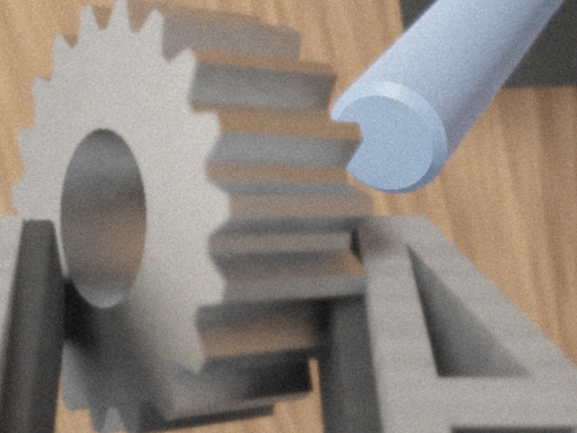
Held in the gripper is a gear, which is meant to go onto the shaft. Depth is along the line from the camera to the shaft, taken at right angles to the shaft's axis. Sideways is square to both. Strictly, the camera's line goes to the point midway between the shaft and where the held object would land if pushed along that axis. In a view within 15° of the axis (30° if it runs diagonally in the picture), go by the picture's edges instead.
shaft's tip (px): (382, 143)
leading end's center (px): (231, 216)
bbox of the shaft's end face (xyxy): [334, 95, 432, 189]
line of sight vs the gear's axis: 53°
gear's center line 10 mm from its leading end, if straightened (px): (158, 291)
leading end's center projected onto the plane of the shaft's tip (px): (336, 111)
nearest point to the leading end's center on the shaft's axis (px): (286, 256)

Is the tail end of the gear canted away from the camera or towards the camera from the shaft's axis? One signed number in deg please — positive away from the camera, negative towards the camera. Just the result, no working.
0

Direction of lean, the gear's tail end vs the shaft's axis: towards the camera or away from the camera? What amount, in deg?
0°

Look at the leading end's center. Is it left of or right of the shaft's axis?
left

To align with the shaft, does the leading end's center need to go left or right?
right

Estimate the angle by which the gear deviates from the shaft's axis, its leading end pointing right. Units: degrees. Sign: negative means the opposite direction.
35

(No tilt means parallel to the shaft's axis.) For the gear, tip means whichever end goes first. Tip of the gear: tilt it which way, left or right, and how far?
35° to the left
